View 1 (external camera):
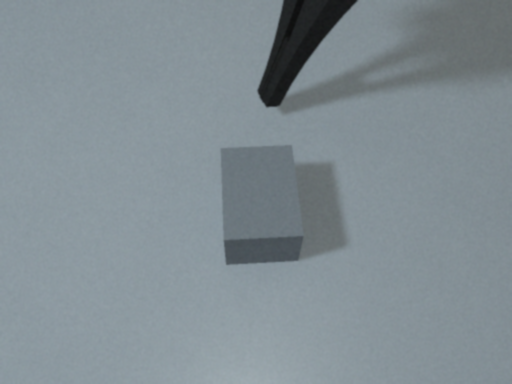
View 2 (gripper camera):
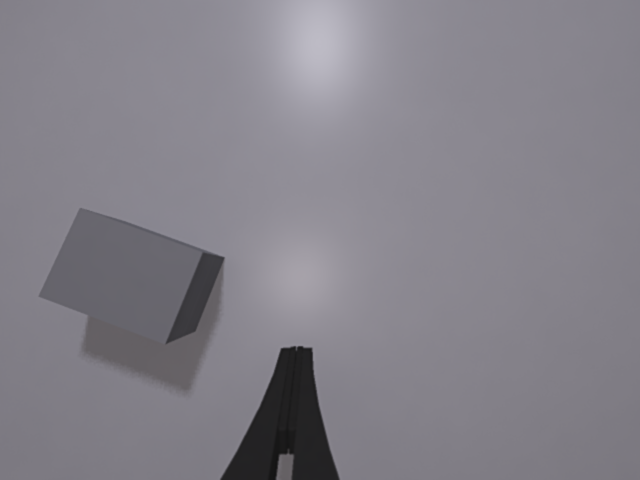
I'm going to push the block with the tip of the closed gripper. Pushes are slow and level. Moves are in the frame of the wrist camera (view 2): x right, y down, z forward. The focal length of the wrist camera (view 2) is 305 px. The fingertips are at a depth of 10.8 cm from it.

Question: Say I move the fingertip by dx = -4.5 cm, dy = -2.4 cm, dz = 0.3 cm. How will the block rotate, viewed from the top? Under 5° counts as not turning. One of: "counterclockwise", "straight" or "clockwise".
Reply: straight
